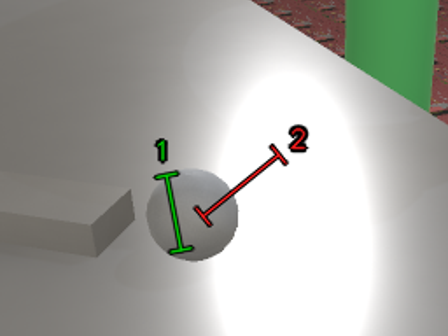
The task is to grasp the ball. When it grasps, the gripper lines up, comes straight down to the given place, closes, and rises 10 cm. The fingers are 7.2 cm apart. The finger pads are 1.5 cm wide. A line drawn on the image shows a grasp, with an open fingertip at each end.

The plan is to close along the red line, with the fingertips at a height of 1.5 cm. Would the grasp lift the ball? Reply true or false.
false
